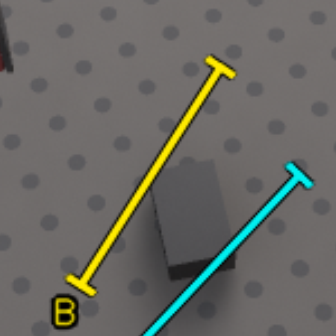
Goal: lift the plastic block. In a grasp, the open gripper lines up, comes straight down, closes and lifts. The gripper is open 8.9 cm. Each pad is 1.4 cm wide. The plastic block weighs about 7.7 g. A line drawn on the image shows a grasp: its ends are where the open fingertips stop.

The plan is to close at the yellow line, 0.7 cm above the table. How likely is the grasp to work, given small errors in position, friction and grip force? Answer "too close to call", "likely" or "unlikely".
unlikely
